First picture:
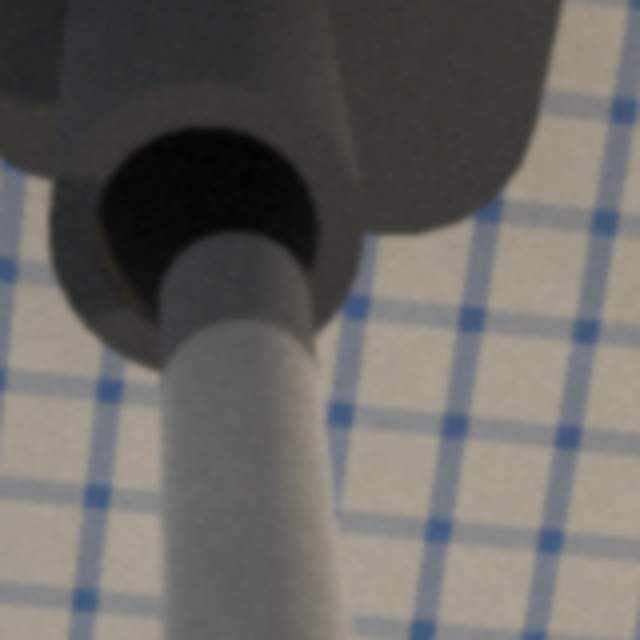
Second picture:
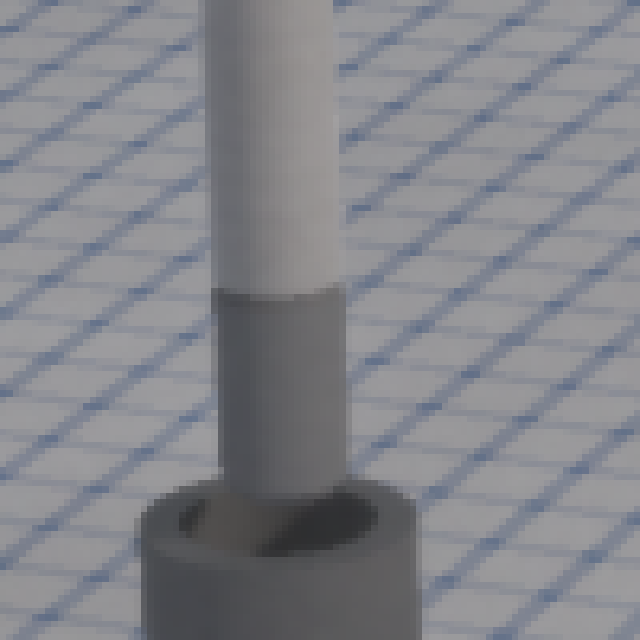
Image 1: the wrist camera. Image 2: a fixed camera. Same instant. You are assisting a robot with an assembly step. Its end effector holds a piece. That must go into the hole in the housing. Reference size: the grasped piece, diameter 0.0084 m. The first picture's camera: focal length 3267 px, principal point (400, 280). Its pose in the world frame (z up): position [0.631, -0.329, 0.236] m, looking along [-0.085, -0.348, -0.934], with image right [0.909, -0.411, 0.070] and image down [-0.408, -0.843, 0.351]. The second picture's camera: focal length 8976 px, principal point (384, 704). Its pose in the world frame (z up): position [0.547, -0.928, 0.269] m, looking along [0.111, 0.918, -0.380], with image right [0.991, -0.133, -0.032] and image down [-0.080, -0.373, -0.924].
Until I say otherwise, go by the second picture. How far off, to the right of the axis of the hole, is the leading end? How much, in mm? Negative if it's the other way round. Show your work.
Leading end at (285, 486), hole at (278, 519)
Gap along the axis ≈ 3.4 mm
Pushed straight in, it lands at (287, 536)
Its miss has a component of 8.7 px right
Scale that way ≈ 15.43 px/mm
Offset = 8.7 / 15.43 = 0.6 mm
=> 0.6
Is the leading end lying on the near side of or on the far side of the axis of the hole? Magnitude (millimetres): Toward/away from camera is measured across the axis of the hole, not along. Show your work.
The second picture: leading end at (285, 486), hole at (278, 519)
The first picture: leading end at (234, 296), hole at (206, 232)
Let g be the gap along the axis, d the offset away from the second picture's camera, and s the offset to the right in the second picture
s ≈ 0.6 mm
In the second picture it looks 2.1 mm out along the axis: 0.93 g + 0.36 d = 2.1
In the first picture it looks 3.7 mm out along the axis: 0.34 g - 0.9 d - 0.27 s = 3.7
Solving: g = 3.4 mm, d = -3.0 mm
=> 3.0 mm to the near side
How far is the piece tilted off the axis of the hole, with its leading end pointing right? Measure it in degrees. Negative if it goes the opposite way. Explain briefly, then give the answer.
Leading end at (285, 486)
30 mm back along its center line: (268, 43)
If it were straight, that would be at (268, 43)
The difference has a component of 0.0 px right
At about 15.82 px/mm, that's 0.0 / 15.82 = 0.0 mm
Its back end leans asin(0.0 / 30) = 0° that way
=> 0
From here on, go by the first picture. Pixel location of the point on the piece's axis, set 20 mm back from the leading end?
(243, 435)
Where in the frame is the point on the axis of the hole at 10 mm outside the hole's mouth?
(209, 294)
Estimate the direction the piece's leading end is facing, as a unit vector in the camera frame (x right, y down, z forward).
[-0.07, -0.35, 0.93]
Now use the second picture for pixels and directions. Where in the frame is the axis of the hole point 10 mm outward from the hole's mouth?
(272, 375)
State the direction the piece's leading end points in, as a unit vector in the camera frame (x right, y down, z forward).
[0.03, 0.92, 0.38]
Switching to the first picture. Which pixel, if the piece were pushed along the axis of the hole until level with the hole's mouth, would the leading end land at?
(233, 275)
